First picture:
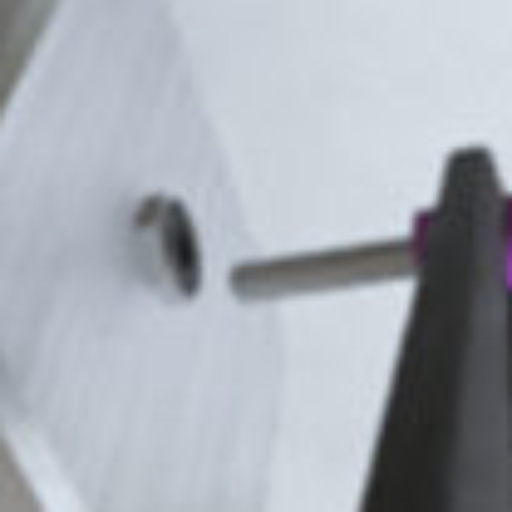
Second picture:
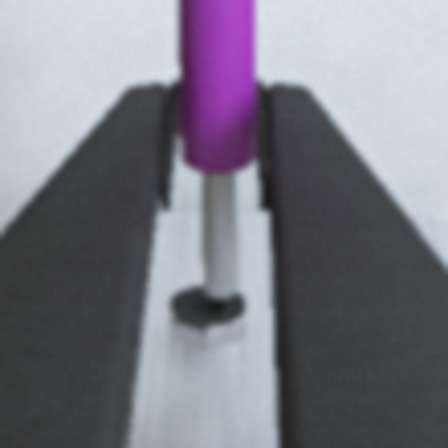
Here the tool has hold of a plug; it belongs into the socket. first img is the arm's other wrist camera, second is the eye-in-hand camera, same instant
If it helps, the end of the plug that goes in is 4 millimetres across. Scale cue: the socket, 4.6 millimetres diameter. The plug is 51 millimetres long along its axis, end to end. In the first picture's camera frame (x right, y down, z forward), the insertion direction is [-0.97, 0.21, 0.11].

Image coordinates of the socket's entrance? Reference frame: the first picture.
(183,247)
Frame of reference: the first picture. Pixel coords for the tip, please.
(234,284)
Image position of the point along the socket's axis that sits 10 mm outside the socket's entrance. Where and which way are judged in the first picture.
(283,228)
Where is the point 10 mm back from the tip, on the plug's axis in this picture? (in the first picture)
(338,268)
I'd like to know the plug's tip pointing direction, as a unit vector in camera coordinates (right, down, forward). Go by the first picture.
[-0.97, 0.19, 0.15]
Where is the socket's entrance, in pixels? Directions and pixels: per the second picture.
(207,305)
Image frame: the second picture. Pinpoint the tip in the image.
(220,291)
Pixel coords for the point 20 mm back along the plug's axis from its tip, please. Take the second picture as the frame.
(218,139)
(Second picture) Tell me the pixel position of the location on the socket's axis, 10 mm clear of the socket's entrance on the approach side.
(206,234)
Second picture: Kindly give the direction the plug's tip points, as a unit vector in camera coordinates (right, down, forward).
[0.00, 0.93, 0.37]
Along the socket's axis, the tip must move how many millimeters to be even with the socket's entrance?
5.3 mm
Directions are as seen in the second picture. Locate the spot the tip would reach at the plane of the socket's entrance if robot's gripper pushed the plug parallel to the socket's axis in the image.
(220,329)
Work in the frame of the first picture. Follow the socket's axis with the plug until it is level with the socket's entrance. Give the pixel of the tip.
(180,293)
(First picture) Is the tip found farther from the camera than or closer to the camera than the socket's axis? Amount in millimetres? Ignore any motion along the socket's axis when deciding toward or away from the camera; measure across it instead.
3.3 mm closer
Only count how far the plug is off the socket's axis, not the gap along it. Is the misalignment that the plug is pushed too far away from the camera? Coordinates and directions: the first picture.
No
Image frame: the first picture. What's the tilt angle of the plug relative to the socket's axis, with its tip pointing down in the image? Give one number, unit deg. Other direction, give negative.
-1
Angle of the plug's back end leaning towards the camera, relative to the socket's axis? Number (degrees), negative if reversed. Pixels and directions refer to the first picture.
+2
